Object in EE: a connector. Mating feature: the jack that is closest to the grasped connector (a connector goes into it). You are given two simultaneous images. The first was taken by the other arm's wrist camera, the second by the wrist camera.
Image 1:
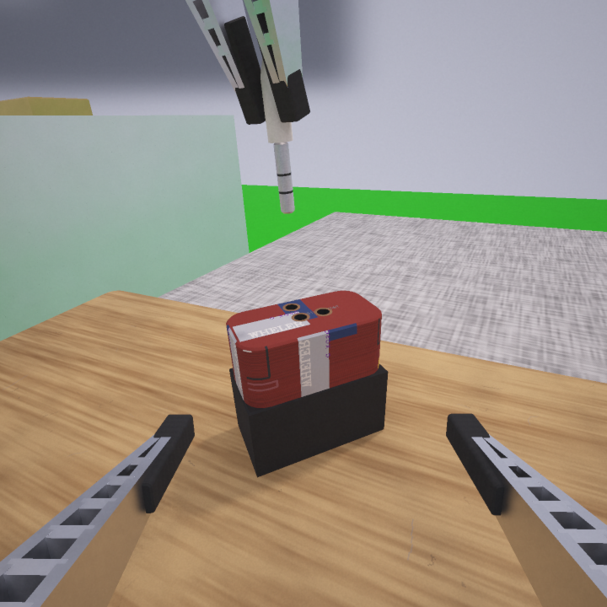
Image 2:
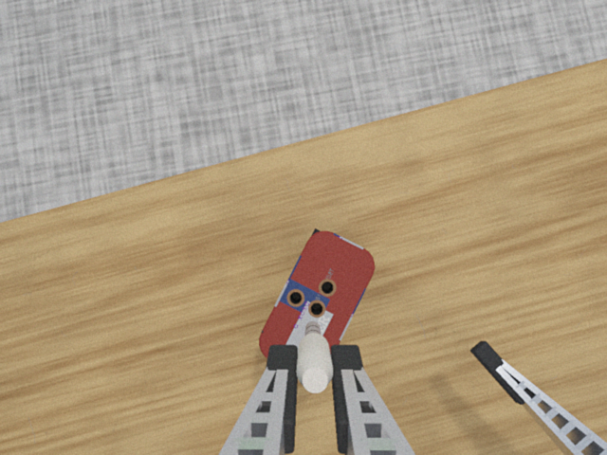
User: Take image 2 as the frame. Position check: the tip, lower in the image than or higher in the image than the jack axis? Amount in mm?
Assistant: lower, 1.9 mm
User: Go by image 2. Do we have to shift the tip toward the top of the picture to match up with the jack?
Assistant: yes
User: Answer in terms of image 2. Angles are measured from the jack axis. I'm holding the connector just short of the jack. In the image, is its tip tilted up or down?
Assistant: Up
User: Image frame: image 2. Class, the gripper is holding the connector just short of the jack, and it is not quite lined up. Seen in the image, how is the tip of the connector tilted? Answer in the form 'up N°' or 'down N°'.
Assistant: up 4.0°
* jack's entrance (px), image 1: (300, 317)
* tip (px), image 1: (288, 212)
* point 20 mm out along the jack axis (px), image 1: (298, 281)
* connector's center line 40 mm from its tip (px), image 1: (277, 114)
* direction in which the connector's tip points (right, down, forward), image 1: [0.08, 0.87, 0.49]
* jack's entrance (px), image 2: (316, 308)
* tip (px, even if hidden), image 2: (312, 328)
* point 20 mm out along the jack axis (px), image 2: (317, 313)
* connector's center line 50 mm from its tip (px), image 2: (314, 367)
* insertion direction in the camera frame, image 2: [0.03, 0.10, 0.99]
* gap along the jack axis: 54.5 mm
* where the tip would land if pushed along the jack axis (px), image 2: (312, 312)
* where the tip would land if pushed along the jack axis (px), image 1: (294, 317)
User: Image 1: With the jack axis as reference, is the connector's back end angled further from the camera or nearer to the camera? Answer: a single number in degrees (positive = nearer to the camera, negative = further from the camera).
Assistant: 3.1
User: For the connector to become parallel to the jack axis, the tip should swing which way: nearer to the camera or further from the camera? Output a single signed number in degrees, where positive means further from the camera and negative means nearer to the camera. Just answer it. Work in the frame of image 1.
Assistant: -3.1
